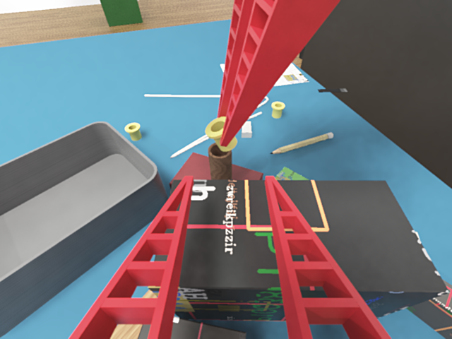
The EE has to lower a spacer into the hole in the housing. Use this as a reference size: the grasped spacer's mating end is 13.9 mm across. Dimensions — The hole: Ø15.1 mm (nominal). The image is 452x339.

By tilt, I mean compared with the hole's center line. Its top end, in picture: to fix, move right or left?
right

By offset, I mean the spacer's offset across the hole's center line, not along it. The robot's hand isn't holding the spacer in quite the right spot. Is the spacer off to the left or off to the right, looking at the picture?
It's off to the right.

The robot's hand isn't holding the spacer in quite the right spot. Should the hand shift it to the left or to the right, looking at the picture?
It should shift it to the left.

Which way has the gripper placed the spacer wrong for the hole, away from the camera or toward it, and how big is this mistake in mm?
Toward the camera, 15.5 mm.
